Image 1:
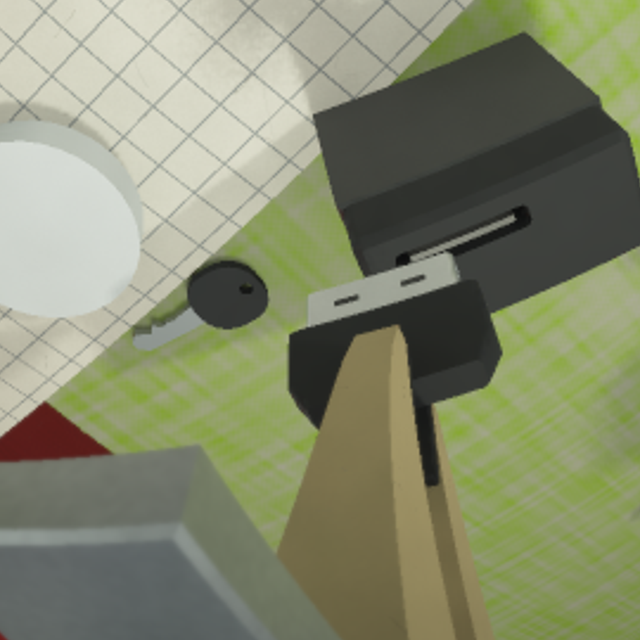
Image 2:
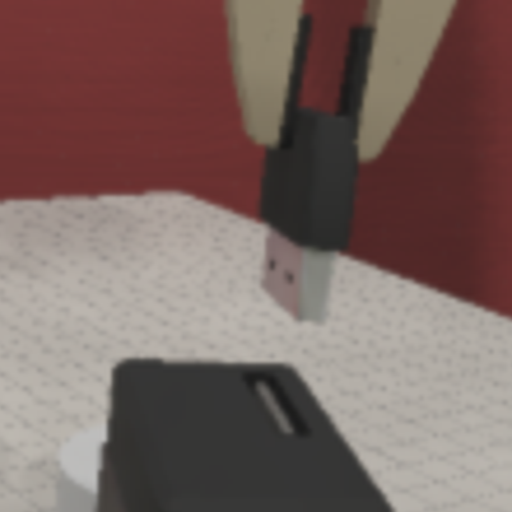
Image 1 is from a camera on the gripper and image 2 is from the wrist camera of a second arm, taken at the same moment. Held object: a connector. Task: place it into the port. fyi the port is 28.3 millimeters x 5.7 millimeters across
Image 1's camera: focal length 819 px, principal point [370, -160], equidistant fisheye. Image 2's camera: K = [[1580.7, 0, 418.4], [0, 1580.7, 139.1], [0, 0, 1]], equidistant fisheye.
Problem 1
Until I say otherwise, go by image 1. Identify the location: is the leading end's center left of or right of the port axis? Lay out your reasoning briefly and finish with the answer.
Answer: Leading end at [381, 283], port at [464, 241]
Gap along the axis ≈ 10.6 mm
Pushed straight in, it lands at [372, 253]
Its miss has a component of 89.9 px left
Scale that way ≈ 5.13 px/mm
Offset = 89.9 / 5.13 = 17.5 mm
Answer: left
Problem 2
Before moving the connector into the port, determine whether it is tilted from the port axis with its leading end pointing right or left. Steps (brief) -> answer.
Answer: Leading end at [381, 283]
10 mm back along its center line: [386, 316]
If it were straight, that would be at [392, 315]
The difference has a component of 5.5 px left
At about 5.81 px/mm, that's 5.5 / 5.81 = 0.9 mm
Its tail end leans asin(0.9 / 10) = 5° that way, so its leading end points right
Answer: right
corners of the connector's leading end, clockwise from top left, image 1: [305, 294], [450, 249], [458, 270], [314, 314]
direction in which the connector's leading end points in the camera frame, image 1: [-0.07, -0.09, 0.99]
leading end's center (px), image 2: [292, 305]
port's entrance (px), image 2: [275, 402]
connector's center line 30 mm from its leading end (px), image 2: [313, 121]
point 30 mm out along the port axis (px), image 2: [295, 212]
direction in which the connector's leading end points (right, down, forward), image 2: [-0.12, 0.99, 0.06]
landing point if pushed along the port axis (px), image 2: [285, 367]
